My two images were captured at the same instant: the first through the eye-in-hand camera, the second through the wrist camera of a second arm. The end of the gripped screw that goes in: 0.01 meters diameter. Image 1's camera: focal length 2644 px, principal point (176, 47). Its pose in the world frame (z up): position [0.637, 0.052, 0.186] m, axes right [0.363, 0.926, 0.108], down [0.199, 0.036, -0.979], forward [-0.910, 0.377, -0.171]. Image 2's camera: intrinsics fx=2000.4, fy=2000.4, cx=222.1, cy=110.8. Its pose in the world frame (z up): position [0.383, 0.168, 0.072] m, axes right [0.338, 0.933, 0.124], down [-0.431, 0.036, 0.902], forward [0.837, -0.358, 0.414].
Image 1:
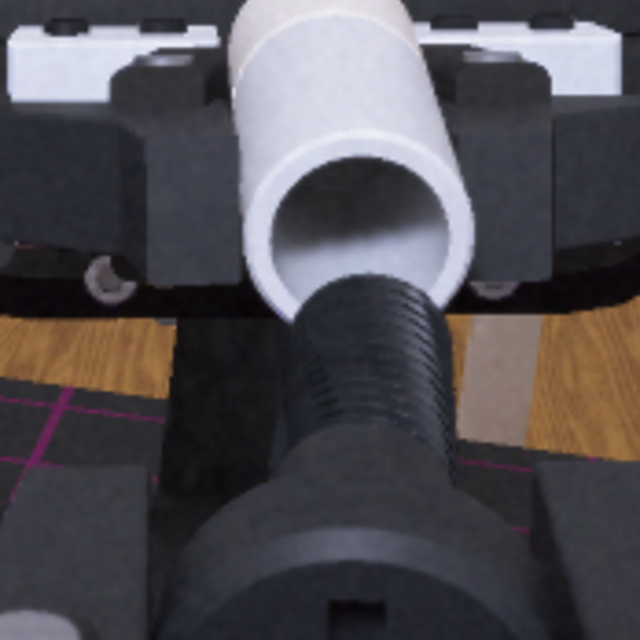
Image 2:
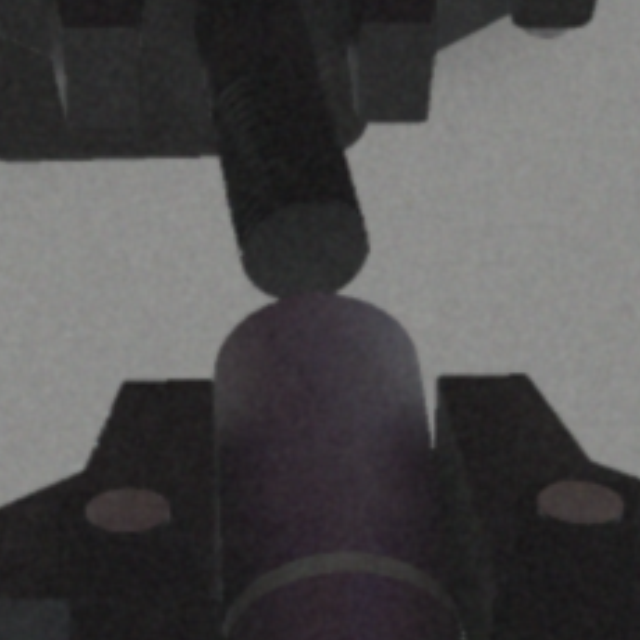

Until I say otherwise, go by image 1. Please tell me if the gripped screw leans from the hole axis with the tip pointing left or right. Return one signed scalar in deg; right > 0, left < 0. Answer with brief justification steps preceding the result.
Tip at (369, 346)
30 mm back along its center line: (359, 604)
If it were straight, that would be at (417, 601)
The difference has a component of 56.7 px left
At about 20.89 px/mm, that's 56.7 / 20.89 = 2.7 mm
Its rear end leans asin(2.7 / 30) = 5° that way, so its tip points right
So: 5
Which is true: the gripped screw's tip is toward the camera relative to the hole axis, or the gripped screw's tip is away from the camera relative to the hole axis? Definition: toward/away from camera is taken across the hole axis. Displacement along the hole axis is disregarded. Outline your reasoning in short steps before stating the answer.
Image 1: tip at (369, 346), hole at (359, 240)
Image 2: tip at (305, 252), hole at (316, 371)
Let g be the gap along the axis, d the offset away from image 1's camera, and s the offset to the right in image 1
s ≈ -0.7 mm
In image 1 it looks 6.2 mm out along the axis: 0.38 g + 0.93 d = 6.2
In image 2 it looks 8.7 mm out along the axis: 0.64 g + 0.74 d - 0.21 s = 8.7
Solving: g = 10.7 mm, d = 2.3 mm
So: away
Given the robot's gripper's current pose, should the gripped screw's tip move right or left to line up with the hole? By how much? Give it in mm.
right, 0.7 mm
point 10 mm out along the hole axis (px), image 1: (372, 303)
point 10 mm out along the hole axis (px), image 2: (308, 284)
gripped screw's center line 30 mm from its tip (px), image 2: (254, 46)
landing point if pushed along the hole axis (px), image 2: (314, 342)
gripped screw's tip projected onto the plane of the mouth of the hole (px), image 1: (356, 277)
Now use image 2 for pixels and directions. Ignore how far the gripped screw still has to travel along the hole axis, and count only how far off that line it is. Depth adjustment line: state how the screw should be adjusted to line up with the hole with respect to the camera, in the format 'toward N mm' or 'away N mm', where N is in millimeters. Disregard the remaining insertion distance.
away 2.5 mm
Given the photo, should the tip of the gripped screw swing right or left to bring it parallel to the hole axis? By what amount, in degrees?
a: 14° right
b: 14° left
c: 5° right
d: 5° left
d
